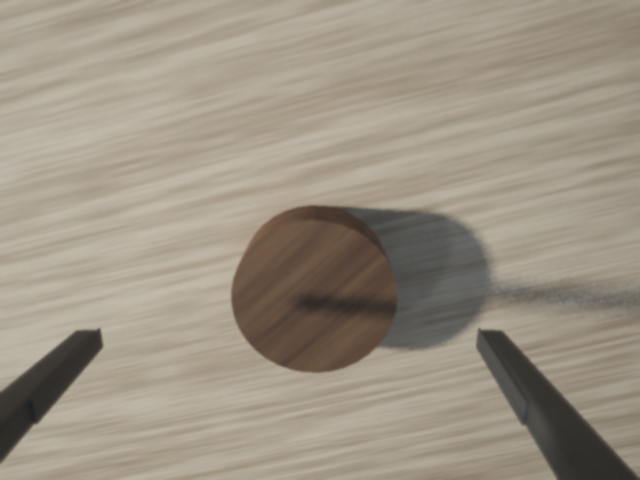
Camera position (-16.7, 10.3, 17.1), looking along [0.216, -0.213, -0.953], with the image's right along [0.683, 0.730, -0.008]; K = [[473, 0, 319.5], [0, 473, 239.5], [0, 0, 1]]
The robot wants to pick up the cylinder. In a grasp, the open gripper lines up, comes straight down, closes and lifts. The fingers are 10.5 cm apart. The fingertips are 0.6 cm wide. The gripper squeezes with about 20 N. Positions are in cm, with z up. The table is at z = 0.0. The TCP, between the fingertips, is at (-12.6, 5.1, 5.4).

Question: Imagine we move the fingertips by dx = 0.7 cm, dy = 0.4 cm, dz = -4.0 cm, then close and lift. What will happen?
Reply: It's held firmly, and lifts cleanly.
